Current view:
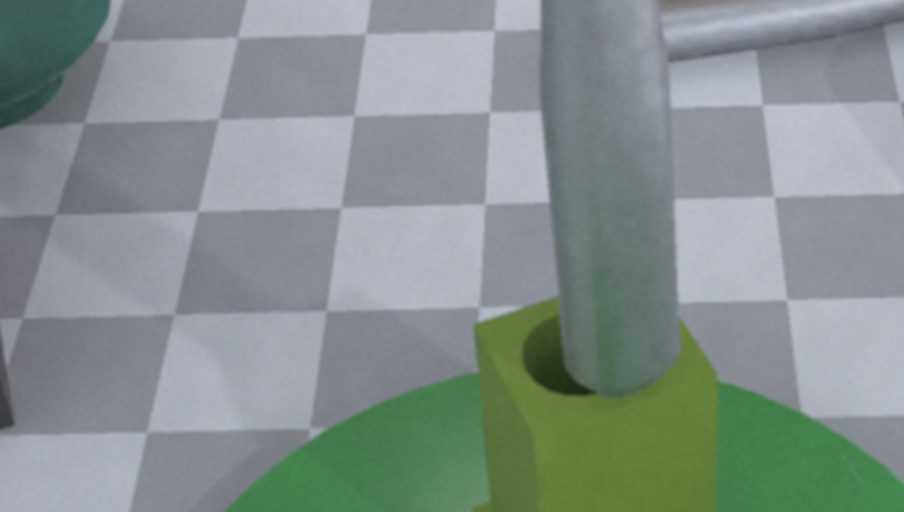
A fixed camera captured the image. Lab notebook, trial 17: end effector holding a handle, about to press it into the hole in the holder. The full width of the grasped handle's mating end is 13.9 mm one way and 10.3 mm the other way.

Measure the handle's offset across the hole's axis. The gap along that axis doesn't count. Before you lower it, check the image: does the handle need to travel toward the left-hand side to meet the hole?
Yes
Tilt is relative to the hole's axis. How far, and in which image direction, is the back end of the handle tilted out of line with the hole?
2° to the left
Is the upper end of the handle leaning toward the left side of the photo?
Yes
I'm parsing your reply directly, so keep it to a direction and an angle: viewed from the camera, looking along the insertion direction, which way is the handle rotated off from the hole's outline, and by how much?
counterclockwise 3°
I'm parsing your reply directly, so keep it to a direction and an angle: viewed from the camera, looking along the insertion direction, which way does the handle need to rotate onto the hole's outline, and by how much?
clockwise 3°
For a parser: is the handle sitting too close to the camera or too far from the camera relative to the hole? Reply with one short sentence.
It is too close to the camera.
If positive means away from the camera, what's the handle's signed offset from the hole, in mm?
-4.7 mm
